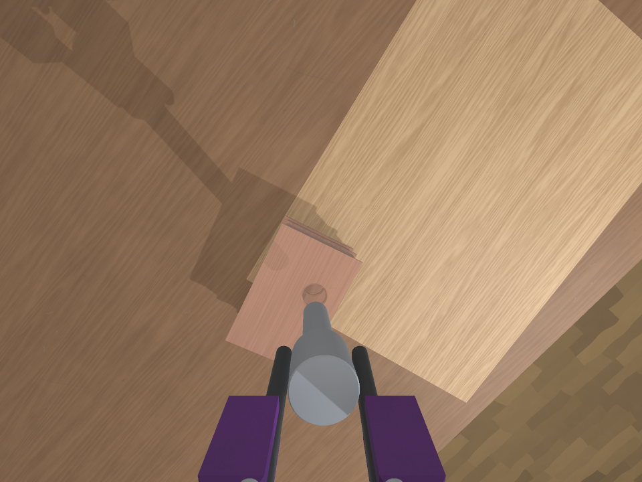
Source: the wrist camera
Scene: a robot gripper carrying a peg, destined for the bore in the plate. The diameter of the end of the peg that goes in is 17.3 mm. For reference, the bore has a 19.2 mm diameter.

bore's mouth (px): (314, 296)
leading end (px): (315, 313)
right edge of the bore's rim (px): (325, 295)
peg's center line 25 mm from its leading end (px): (316, 325)
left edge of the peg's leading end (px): (303, 314)
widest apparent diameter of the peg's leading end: 24 px
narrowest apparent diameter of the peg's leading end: 24 px
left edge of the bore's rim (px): (302, 297)
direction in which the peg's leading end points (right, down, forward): [-0.05, -0.05, 1.00]
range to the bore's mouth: 24.9 cm
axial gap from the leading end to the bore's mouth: 34.9 mm
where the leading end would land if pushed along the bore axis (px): (314, 295)
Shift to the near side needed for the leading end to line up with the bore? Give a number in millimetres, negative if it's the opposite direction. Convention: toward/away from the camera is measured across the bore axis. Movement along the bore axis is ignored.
-0.9
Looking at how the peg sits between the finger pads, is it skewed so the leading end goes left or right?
left
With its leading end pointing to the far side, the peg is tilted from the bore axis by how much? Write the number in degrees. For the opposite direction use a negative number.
9
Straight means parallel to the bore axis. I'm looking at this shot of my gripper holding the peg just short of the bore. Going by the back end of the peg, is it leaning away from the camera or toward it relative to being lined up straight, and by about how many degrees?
Toward the camera, 9°
